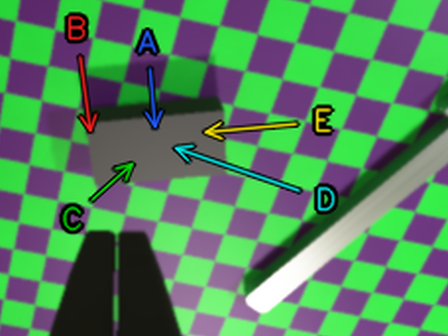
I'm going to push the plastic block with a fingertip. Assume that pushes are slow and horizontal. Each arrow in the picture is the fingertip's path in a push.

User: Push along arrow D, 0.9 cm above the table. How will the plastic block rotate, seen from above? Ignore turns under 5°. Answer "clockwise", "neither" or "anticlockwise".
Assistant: neither
